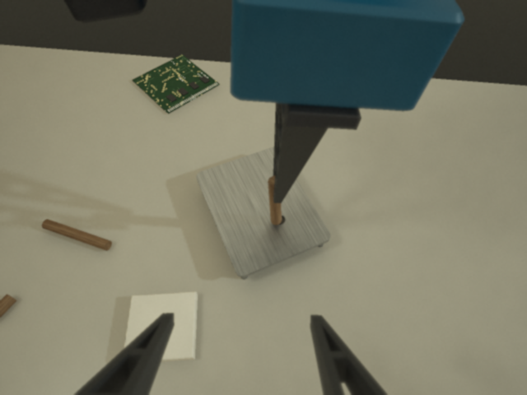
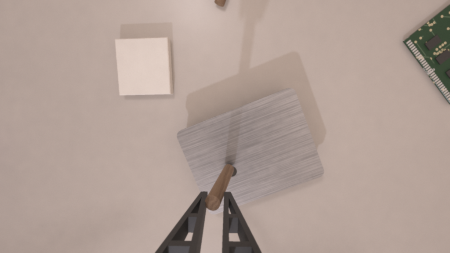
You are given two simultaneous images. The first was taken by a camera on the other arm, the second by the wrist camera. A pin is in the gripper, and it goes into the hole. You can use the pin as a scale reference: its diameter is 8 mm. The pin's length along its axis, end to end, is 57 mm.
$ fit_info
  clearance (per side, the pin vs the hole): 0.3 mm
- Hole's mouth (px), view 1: (279, 219)
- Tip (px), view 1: (275, 219)
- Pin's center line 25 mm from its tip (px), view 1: (275, 205)
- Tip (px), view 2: (228, 169)
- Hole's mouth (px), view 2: (231, 171)
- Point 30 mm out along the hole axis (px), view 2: (230, 187)
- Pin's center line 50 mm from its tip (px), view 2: (215, 197)
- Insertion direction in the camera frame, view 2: [0.04, -0.12, 0.99]
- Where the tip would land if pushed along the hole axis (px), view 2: (228, 167)
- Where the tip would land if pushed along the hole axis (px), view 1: (275, 222)
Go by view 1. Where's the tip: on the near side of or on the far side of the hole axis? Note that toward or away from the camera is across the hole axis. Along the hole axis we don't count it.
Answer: Near side
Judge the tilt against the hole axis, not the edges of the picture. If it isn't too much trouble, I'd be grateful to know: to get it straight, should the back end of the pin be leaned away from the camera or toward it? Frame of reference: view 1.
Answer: Away
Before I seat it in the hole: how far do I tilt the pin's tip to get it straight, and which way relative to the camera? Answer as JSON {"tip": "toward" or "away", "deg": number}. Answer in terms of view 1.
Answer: {"tip": "toward", "deg": 6}
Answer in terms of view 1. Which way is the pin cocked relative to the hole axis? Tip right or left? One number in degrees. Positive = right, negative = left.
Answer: 2
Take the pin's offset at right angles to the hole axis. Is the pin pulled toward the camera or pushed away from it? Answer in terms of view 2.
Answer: pulled
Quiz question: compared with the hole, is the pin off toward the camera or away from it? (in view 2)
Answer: Toward it
